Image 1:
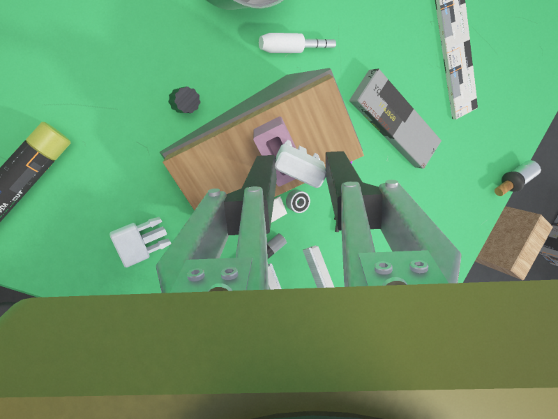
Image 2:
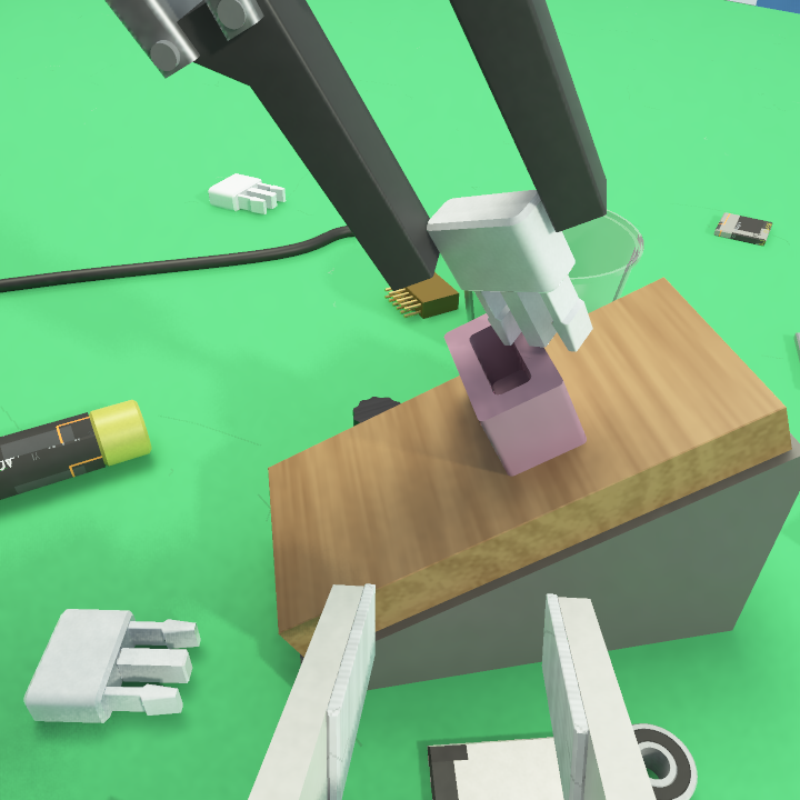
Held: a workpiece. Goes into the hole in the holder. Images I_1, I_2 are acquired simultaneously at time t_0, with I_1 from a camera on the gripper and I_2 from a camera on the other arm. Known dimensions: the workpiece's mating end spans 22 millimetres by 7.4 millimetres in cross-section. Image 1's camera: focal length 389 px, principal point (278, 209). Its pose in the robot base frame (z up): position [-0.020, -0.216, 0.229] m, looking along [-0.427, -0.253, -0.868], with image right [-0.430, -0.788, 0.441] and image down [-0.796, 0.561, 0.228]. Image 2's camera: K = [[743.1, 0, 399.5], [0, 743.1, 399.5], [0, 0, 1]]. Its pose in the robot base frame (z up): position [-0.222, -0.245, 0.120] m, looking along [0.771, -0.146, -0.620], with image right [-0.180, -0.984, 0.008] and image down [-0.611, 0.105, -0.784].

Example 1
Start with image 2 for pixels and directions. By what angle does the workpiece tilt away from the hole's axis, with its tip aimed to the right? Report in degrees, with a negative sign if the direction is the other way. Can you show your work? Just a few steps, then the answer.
Tip at (546, 336)
30 mm back along its center line: (488, 224)
If it were straight, that would be at (501, 224)
The difference has a component of 11.3 px to the left
At about 5.28 px/mm, that's 11.3 / 5.28 = 2.1 mm
Its back end leans asin(2.1 / 30) = 4° that way, so its tip points to the right
=> 4
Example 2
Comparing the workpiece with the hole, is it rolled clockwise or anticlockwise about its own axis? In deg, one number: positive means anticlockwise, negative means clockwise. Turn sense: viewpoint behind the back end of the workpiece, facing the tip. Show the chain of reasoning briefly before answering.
Across its tip, its midline runs from (538, 348) to (555, 325)
Matched to the hole, that would run from (531, 344) to (562, 328)
So it's rolled about 39° anticlockwise
=> 39
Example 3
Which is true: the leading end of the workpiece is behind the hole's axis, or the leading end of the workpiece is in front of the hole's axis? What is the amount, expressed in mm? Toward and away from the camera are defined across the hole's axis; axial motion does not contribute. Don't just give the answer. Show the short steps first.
Image 2: tip at (546, 336), hole at (498, 356)
Image 1: tip at (300, 152), hole at (280, 156)
Let g be the gap along the axis, d the offset away from image 2's camera, and s the offset to the right in image 2
s ≈ 11.3 mm
In image 2 it looks -0.5 mm out along the axis: 0.77 g + 0.63 d - 0.03 s = -0.5
In image 1 it looks 0.0 mm out along the axis: 0.33 g - 0.93 d - 0.19 s = 0.0
Solving: g = 1.3 mm, d = -1.8 mm
=> 1.8 mm in front
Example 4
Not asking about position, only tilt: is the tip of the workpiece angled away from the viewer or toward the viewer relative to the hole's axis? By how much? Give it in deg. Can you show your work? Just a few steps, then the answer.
Tip at (546, 336)
30 mm back along its center line: (488, 224)
If it were straight, that would be at (501, 224)
The difference has a component of 6.7 px away from the viewer
At about 2.62 px/mm, that's 6.7 / 2.62 = 2.6 mm
Its back end leans asin(2.6 / 30) = 5° that way, so its tip points toward the viewer
=> 5° toward
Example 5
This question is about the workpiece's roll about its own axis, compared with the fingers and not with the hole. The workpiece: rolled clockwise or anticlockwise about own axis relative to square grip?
Clockwise
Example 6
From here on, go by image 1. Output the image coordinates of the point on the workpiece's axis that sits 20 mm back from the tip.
(300, 162)
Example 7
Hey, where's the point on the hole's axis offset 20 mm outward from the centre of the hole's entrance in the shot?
(283, 168)
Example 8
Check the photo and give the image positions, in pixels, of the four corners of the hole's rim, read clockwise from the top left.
(264, 142), (278, 135), (295, 170), (282, 176)
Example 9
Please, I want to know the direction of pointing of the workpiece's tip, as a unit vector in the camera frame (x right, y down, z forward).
[0.04, -0.40, 0.92]
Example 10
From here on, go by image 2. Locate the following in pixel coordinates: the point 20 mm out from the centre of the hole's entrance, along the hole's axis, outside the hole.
(466, 288)
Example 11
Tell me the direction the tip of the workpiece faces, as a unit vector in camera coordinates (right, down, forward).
[0.49, 0.69, 0.54]
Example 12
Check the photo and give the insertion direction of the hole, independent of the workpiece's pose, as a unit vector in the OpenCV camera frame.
[0.41, 0.66, 0.62]
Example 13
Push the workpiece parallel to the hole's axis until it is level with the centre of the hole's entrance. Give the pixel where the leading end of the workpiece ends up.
(548, 340)
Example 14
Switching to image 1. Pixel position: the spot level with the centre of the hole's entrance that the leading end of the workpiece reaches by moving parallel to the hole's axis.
(299, 151)
